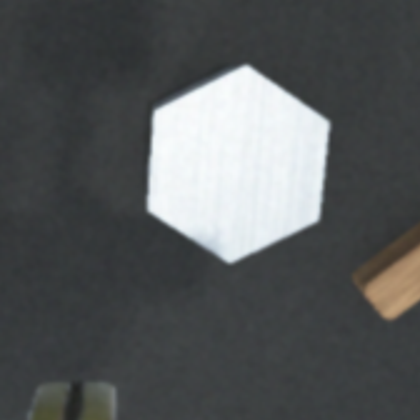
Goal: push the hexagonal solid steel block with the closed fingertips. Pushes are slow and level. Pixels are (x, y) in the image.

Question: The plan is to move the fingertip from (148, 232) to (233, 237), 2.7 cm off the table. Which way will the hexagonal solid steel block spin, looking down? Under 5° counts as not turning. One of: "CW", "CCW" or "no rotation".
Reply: CCW
